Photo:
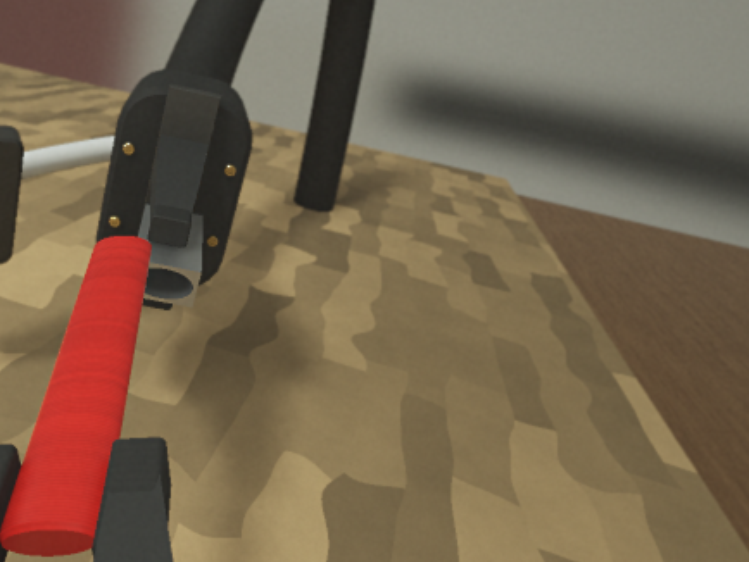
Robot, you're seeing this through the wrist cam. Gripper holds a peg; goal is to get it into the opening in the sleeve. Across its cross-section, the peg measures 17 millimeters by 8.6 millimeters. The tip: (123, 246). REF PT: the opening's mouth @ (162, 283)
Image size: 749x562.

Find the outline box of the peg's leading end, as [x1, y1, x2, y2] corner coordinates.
[97, 236, 148, 256]
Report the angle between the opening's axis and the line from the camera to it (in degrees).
34°
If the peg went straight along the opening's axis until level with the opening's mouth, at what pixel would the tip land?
(126, 234)
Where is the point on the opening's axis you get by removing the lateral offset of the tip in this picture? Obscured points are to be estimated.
(160, 297)
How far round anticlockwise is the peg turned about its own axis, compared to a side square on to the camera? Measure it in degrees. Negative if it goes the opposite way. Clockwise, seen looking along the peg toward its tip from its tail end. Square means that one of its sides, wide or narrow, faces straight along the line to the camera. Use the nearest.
19
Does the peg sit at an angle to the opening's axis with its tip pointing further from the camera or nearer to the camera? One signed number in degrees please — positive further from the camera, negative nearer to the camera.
-4
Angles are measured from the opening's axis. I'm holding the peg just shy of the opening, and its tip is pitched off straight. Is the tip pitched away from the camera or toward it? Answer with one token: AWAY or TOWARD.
TOWARD
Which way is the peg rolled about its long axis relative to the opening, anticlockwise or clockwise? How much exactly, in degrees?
Anticlockwise, 16°
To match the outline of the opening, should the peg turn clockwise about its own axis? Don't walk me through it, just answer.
Yes
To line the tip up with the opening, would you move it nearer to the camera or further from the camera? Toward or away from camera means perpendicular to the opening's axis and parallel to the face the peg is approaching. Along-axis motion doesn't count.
Further
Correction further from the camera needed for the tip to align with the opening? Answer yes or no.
Yes
